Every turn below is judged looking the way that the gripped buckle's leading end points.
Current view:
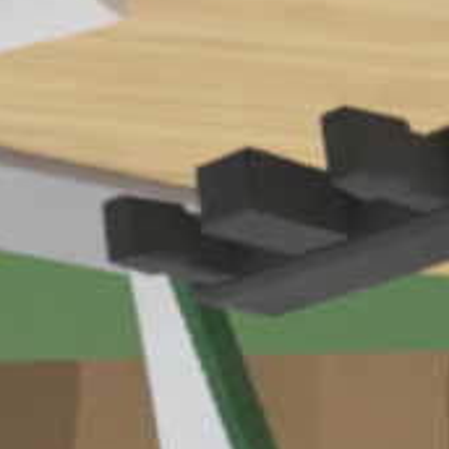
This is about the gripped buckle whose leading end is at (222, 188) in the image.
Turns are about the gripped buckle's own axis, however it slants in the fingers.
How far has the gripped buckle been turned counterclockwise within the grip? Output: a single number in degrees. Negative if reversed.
-5

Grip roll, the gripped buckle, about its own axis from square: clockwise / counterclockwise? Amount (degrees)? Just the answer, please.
clockwise, 5°
